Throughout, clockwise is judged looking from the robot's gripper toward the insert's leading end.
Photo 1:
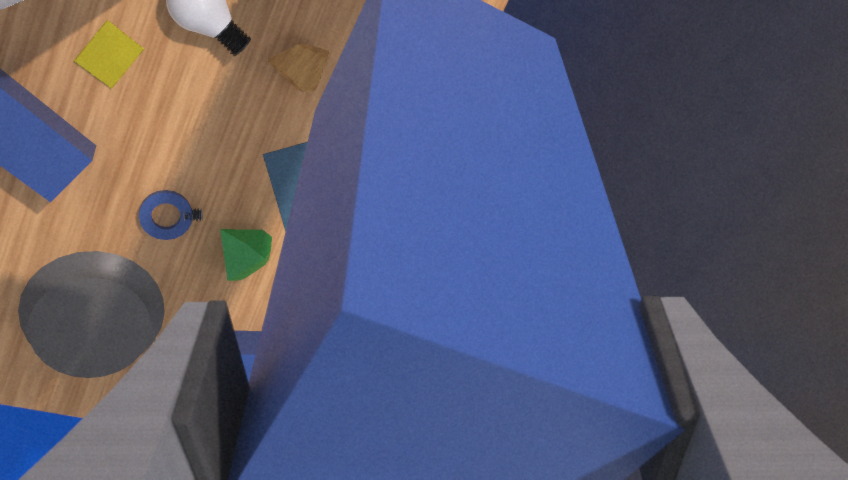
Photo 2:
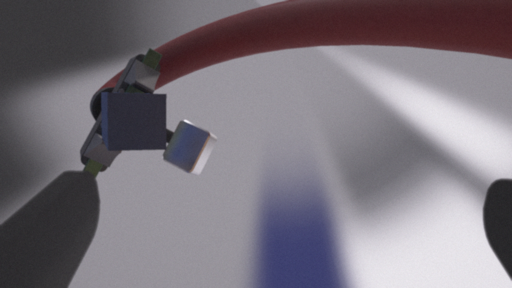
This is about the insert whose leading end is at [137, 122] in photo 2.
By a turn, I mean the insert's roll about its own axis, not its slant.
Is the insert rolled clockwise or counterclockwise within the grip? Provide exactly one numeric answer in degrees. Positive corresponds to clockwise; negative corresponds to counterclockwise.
+27.8

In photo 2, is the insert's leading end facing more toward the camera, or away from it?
Toward

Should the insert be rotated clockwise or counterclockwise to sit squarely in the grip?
Counterclockwise
